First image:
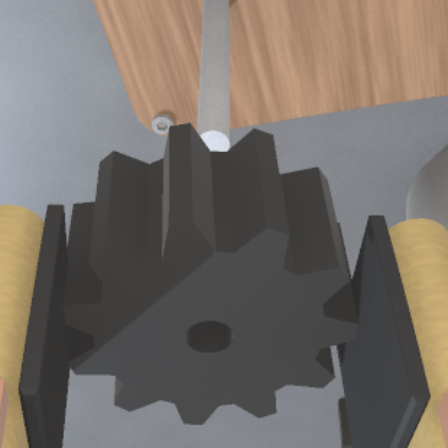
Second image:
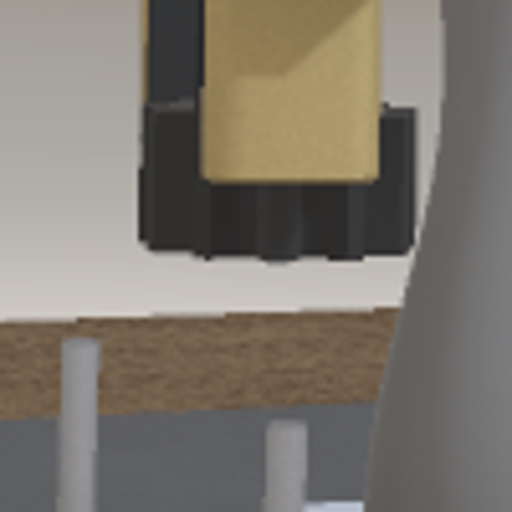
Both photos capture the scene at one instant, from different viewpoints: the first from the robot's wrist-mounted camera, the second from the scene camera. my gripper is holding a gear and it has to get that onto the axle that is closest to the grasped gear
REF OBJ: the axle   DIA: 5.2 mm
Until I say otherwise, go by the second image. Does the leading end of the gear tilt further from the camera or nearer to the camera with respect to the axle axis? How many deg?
Nearer, 2.8°
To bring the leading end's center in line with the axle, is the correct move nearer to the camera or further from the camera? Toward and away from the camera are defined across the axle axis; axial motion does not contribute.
Further
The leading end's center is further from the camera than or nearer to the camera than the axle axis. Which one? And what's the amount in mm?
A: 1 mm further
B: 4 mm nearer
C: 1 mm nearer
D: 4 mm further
C
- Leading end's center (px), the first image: (205, 234)
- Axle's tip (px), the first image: (212, 144)
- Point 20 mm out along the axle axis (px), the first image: (210, 230)
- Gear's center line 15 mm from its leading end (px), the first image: (208, 318)
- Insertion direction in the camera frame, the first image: [0.05, -0.76, 0.65]
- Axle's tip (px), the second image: (287, 424)
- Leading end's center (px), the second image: (277, 246)
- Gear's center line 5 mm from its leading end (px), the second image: (278, 208)
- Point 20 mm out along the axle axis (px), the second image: (293, 271)
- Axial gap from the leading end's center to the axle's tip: 23 mm
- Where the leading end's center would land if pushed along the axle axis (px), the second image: (270, 425)
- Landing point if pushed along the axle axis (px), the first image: (208, 131)
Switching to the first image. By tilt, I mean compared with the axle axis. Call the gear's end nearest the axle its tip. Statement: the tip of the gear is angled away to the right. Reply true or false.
false
